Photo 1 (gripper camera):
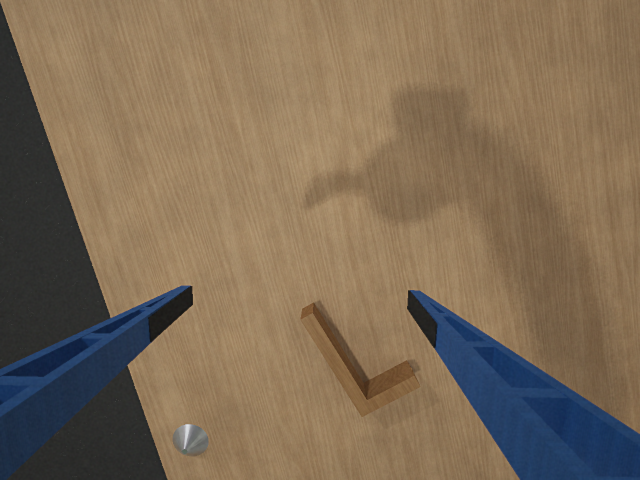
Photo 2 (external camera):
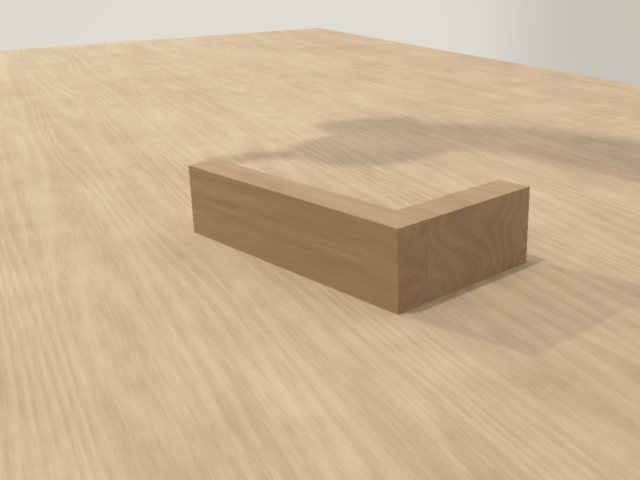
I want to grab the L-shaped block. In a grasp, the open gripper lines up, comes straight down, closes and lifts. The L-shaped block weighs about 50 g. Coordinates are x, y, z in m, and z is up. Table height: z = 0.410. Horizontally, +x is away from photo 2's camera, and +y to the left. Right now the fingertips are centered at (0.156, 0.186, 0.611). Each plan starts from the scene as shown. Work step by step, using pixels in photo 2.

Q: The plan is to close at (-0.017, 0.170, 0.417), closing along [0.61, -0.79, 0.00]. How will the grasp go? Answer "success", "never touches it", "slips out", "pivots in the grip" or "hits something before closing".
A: Open fingertips: (61, 334) and (310, 260)
Their height above the table: 0.007 m
Way in: a finger hits the L-shaped block at (315, 201).
Answer: hits something before closing

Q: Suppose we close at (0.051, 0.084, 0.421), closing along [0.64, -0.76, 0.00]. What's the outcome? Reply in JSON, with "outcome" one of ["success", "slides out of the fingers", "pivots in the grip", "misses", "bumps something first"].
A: Open fingertips: (336, 241) and (499, 191)
Their height above the table: 0.011 m
Way in: a finger hits the L-shaped block at (327, 191).
Answer: {"outcome": "bumps something first"}
